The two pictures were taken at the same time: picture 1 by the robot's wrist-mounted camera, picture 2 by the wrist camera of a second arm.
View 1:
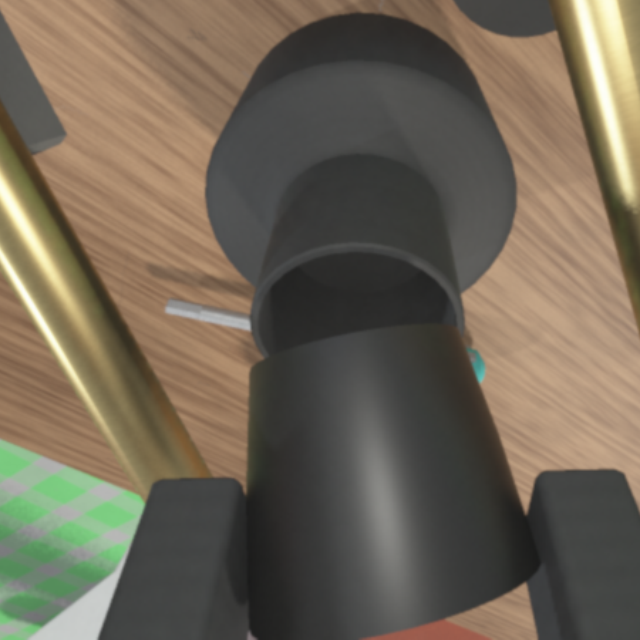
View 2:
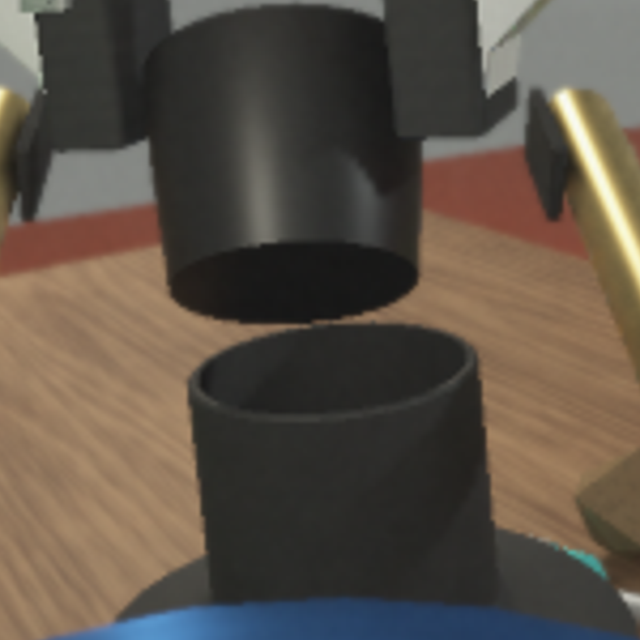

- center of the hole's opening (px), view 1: [357, 330]
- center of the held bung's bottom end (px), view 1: [356, 353]
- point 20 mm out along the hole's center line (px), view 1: [353, 445]
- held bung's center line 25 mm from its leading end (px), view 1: [394, 572]
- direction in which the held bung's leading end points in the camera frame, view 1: [-0.19, -0.90, 0.39]
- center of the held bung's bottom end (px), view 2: [293, 286]
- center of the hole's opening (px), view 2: [331, 364]
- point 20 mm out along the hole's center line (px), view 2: [314, 195]
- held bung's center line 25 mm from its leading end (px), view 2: [282, 83]
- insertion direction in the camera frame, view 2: [0.11, 0.99, 0.12]
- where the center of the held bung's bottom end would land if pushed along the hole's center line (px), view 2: [304, 387]
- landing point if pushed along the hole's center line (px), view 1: [358, 294]

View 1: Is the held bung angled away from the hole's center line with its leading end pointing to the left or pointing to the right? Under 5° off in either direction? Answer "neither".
left

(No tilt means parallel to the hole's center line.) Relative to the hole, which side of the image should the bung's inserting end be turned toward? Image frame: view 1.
Right

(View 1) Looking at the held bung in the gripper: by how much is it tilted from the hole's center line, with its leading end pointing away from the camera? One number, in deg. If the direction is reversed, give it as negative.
-32.5

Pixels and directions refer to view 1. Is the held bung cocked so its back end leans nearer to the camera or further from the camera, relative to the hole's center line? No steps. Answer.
further

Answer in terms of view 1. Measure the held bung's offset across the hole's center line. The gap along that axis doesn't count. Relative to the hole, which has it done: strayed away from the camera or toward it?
toward
